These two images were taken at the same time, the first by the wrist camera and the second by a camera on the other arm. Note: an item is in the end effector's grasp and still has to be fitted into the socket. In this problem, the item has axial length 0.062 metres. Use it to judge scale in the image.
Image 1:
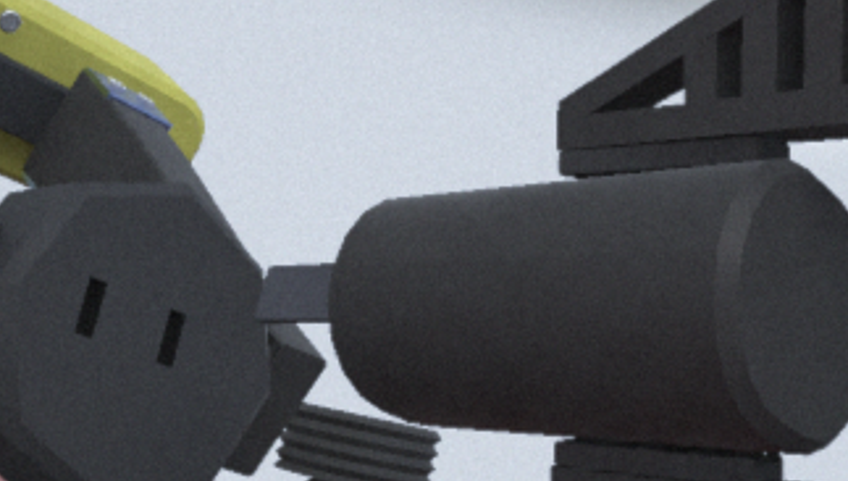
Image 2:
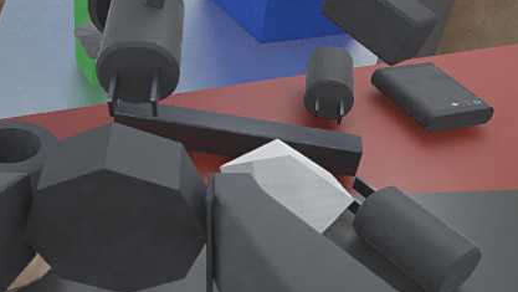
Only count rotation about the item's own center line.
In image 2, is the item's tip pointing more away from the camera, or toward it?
toward

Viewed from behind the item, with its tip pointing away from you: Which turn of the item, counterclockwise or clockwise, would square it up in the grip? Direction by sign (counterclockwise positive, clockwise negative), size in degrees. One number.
+19

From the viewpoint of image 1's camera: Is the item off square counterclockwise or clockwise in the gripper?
clockwise

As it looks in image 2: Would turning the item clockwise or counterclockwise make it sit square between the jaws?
clockwise
